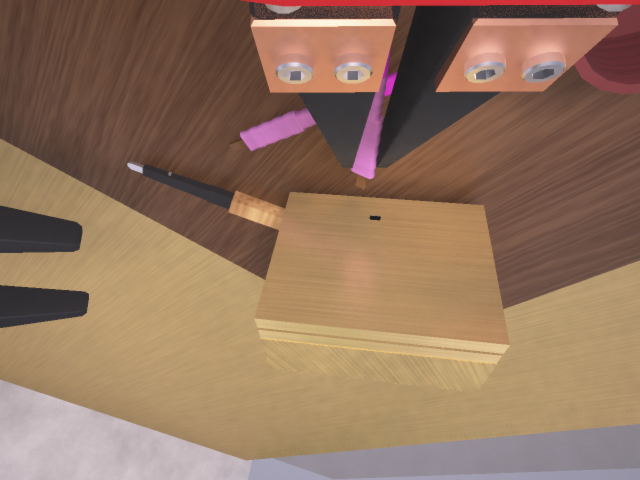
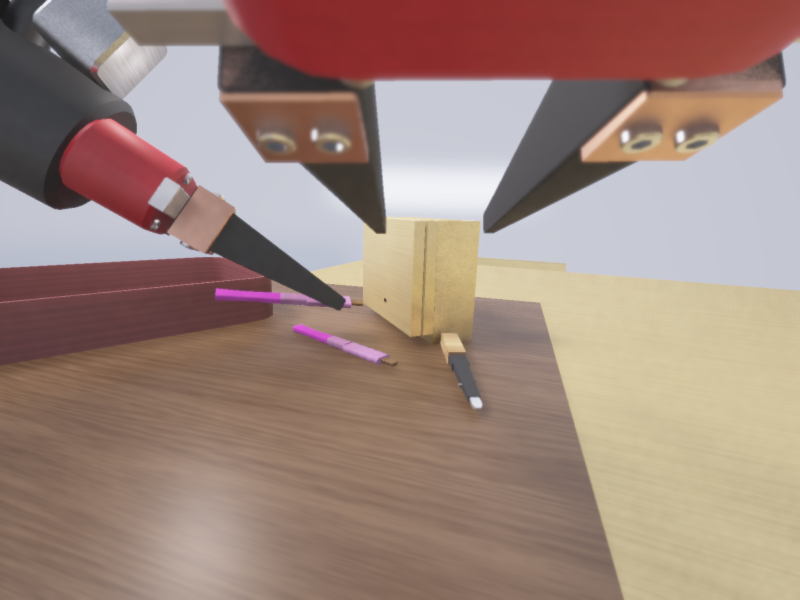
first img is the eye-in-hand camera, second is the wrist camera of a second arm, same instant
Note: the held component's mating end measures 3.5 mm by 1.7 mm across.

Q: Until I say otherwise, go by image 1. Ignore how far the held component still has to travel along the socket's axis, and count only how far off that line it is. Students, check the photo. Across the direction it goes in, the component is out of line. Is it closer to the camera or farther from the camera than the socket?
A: Closer
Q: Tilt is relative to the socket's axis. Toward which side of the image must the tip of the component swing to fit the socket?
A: Right
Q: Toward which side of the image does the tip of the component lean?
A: Left
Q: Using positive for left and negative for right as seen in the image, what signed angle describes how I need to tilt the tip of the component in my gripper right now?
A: -3°
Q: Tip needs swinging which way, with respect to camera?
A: Toward the camera.
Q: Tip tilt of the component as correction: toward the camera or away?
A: As correction, the tip should be tilted 7° toward the camera.
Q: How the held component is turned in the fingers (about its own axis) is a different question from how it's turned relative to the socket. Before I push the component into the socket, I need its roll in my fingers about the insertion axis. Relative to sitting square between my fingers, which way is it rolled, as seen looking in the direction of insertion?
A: Clockwise
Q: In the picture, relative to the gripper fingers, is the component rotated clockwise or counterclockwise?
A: It's rotated clockwise.
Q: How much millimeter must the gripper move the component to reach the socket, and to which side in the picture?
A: 6.3 mm to the right
